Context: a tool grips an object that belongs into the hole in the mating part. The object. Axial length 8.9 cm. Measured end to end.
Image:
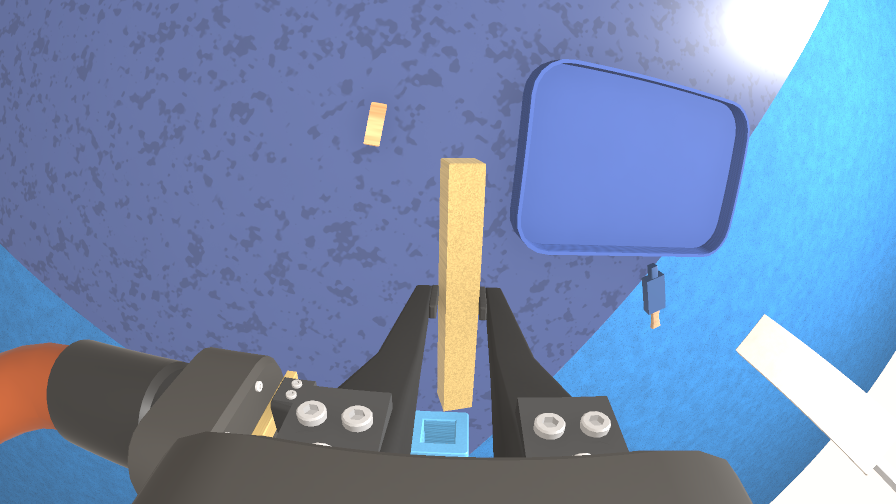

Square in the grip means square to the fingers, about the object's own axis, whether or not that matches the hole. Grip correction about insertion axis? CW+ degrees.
+16.0°
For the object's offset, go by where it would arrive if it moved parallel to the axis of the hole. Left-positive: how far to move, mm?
5.8 mm
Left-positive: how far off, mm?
-5.8 mm
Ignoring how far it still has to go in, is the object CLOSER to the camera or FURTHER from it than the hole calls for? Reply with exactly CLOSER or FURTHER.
FURTHER
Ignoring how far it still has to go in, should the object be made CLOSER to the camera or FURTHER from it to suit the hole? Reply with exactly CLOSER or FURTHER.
CLOSER
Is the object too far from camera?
Yes
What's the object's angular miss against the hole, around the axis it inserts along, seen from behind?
16.0 degrees counterclockwise
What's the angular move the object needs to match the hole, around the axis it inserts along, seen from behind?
16.0 degrees clockwise
